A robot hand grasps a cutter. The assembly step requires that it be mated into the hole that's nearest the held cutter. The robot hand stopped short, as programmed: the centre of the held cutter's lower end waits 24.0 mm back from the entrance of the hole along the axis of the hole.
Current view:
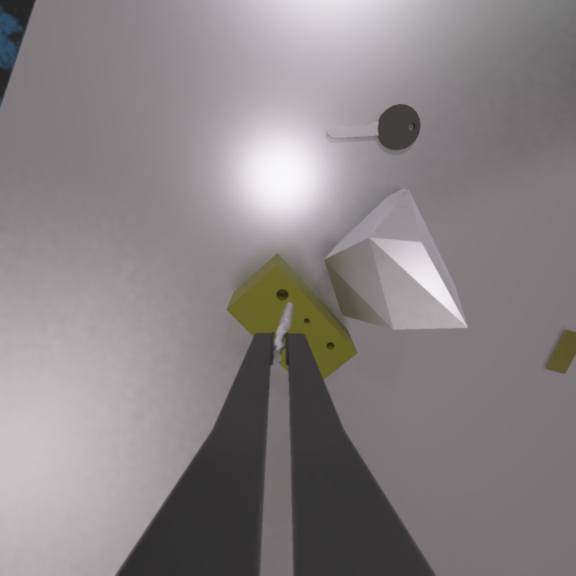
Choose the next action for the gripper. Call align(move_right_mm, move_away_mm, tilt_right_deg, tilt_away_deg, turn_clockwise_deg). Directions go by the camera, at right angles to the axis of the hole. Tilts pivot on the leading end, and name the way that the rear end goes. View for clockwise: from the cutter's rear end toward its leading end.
align(-3.3, 1.1, 5, 2, 0)

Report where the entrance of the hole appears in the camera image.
[282, 294]

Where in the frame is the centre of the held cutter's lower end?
[288, 307]

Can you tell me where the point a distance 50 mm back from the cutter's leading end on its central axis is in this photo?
[279, 348]

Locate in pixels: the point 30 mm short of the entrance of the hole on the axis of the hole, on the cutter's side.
[282, 313]

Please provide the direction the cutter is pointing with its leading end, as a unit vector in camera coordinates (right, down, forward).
[0.07, -0.26, 0.96]

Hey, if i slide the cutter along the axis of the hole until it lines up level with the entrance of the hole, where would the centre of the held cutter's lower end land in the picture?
[288, 292]

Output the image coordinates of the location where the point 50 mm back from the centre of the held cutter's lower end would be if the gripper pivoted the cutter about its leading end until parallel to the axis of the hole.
[291, 351]

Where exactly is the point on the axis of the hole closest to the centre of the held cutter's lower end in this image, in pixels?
[282, 309]

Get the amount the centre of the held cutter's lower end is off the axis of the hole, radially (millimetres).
3.5 mm
